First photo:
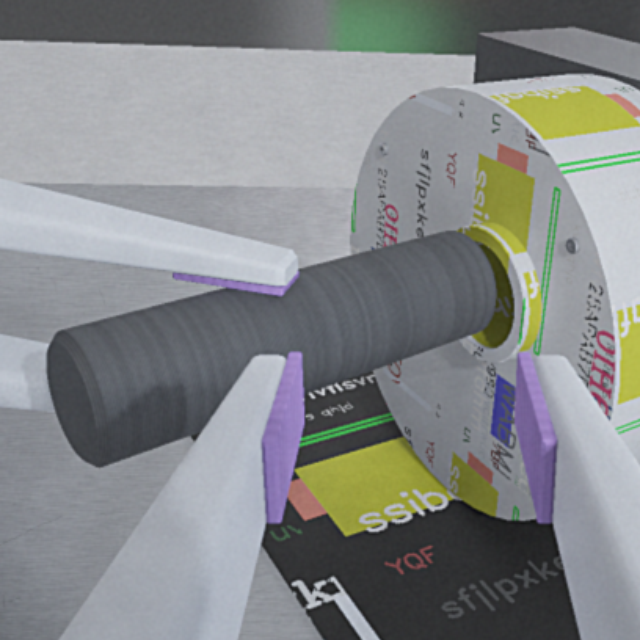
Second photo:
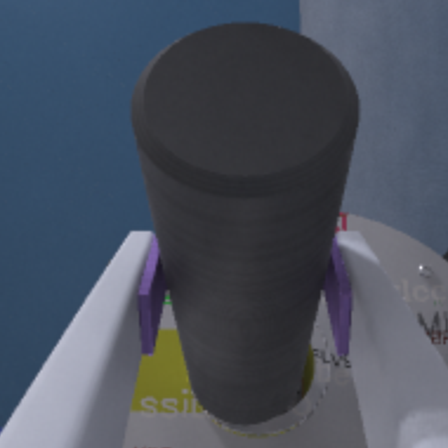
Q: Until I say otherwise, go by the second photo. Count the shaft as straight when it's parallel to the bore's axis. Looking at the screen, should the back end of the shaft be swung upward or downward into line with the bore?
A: downward
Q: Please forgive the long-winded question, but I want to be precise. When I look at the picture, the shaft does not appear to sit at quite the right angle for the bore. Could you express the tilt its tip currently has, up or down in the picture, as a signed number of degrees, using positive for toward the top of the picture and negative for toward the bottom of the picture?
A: -7°
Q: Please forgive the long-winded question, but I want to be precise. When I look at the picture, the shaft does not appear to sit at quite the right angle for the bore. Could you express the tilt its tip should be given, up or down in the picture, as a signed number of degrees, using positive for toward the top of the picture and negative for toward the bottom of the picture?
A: +7°
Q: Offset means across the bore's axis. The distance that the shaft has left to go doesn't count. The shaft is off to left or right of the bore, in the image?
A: Left
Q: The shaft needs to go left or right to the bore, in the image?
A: Right
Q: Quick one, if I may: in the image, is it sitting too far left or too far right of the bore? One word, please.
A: left
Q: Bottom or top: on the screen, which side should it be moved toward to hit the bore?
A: top
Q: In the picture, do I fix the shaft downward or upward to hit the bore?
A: Fix it upward in the picture.
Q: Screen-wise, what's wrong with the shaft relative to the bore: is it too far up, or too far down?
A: It's too far down on the screen.
